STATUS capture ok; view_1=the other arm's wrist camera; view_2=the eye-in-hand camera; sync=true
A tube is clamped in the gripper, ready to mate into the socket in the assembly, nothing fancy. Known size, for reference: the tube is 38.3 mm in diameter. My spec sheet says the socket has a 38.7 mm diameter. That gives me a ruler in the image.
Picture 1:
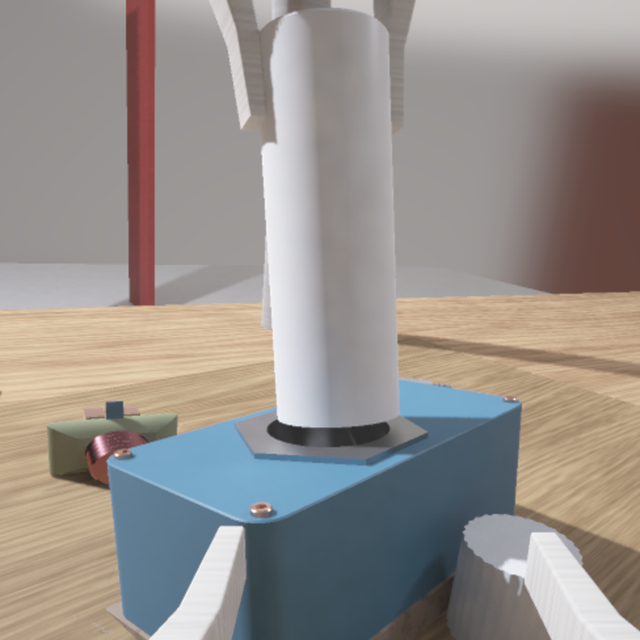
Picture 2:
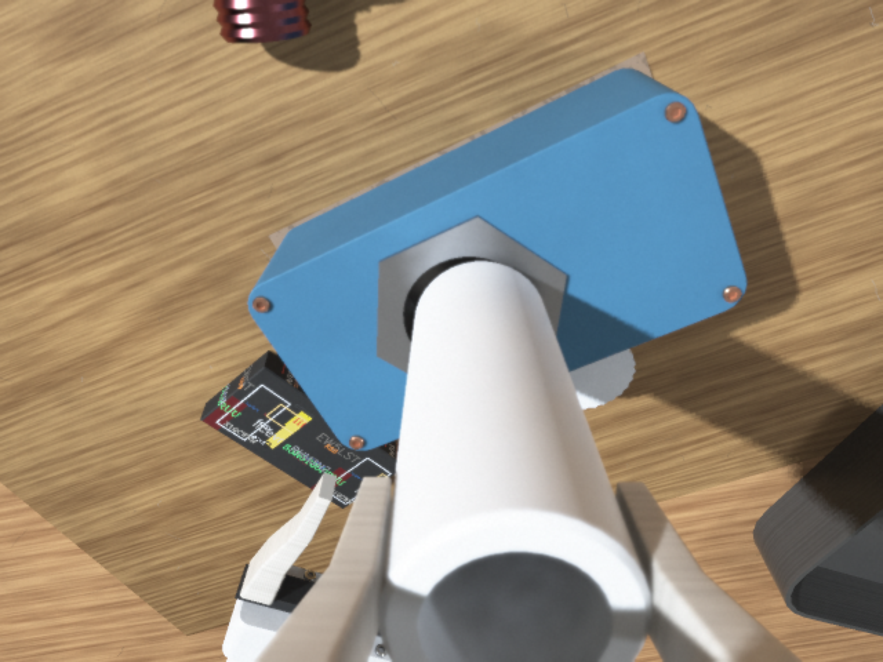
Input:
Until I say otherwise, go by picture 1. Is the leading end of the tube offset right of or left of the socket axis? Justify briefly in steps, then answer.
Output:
Tip at (338, 414), socket at (328, 427)
Gap along the axis ≈ 3.7 mm
Pushed straight in, it lands at (338, 426)
Its miss has a component of 10.5 px right
Scale that way ≈ 3.17 px/mm
Offset = 10.5 / 3.17 = 3.3 mm
=> right
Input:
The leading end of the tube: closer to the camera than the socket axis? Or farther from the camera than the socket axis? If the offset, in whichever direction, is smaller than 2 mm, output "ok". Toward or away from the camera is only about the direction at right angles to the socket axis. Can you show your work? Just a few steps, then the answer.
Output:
Picture 1: tip at (338, 414), socket at (328, 427)
Picture 2: tip at (480, 324), socket at (468, 317)
Let g be the gap along the axis, d the offset away from picture 1's camera, and s the offset to the right in picture 1
s ≈ 3.3 mm
In picture 1 it looks 3.9 mm out along the axis: 0.96 g + 0.3 d = 3.9
In picture 2 it looks 2.3 mm out along the axis: 0.46 g - 0.79 d + 0.4 s = 2.3
Solving: g = 3.8 mm, d = 1.0 mm
=> ok
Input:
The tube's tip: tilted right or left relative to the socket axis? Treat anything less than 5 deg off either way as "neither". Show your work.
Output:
Tip at (338, 414)
50 mm back along its center line: (331, 252)
If it were straight, that would be at (337, 251)
The difference has a component of 6.4 px left
At about 3.35 px/mm, that's 6.4 / 3.35 = 1.9 mm
Its tail end leans asin(1.9 / 50) = 2° that way, so its tip points right
=> neither
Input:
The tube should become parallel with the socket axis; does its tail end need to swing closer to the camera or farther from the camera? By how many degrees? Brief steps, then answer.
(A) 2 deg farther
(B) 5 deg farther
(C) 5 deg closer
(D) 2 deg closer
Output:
If it were straight, the tube would be seen about 74° from end-on
It's seen about 79° from end-on
Its tail end leans 79 - 74 = 5° farther from the camera, so its tip points closer to the camera
=> C
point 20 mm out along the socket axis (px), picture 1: (327, 364)
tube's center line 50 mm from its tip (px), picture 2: (490, 410)
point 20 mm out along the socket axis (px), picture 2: (470, 351)
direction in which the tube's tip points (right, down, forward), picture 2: [0.01, -0.39, 0.92]
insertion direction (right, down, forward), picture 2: [0.01, -0.48, 0.88]
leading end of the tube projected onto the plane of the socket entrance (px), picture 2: (479, 318)
